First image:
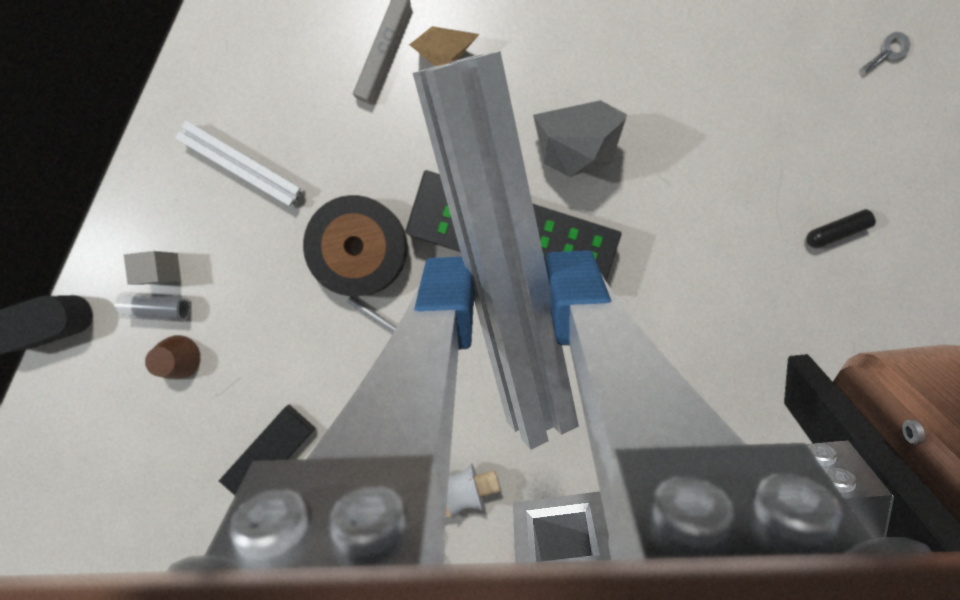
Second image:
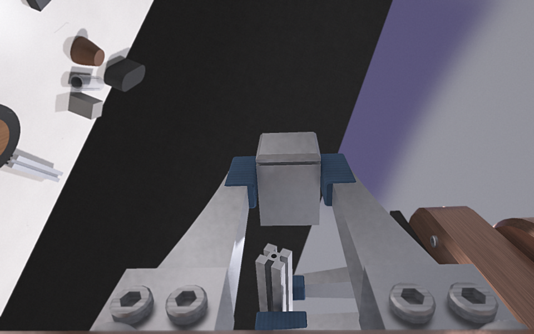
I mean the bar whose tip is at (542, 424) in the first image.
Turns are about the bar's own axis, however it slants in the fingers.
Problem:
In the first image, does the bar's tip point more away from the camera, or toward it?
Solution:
away
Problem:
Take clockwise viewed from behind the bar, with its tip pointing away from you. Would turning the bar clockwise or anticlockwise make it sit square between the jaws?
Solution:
clockwise
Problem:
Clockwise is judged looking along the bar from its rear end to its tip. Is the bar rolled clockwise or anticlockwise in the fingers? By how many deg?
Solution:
anticlockwise, 24°
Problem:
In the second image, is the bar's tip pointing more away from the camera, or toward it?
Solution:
toward
